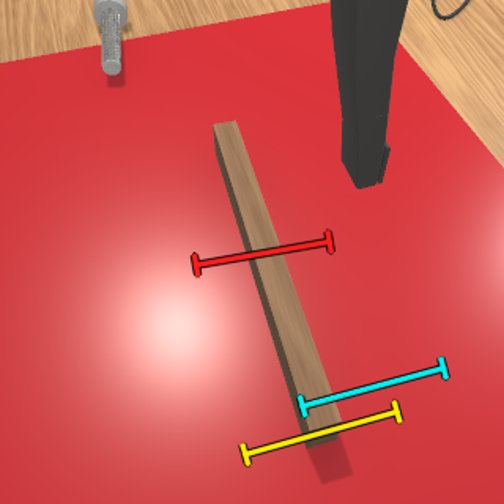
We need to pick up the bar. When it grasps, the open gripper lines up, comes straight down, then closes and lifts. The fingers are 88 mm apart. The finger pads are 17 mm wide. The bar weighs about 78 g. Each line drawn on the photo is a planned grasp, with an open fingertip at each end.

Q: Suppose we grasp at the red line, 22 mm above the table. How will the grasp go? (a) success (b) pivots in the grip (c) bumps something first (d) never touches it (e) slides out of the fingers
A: a
